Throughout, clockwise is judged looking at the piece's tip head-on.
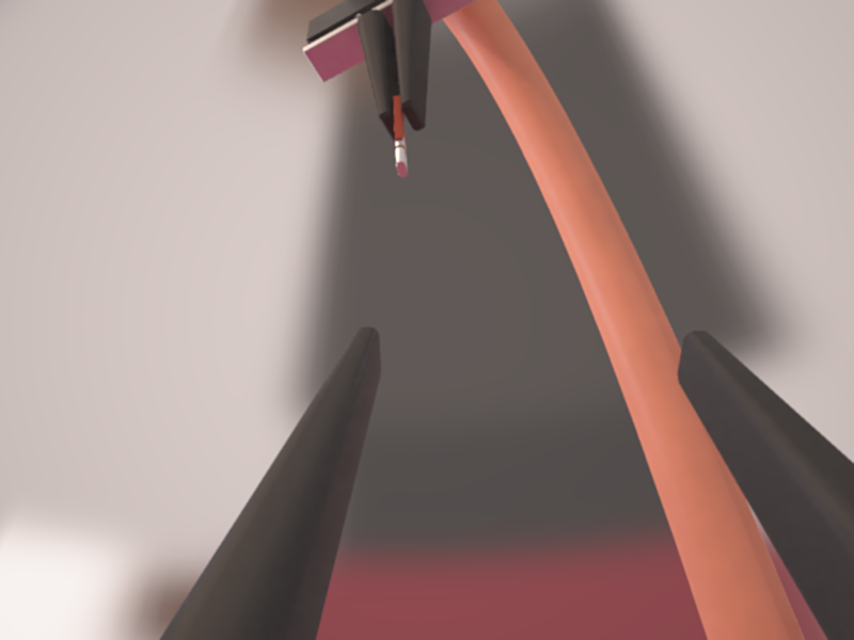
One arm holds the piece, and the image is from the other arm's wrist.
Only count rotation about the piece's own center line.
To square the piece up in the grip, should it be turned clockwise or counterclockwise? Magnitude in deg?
Counterclockwise, 17°
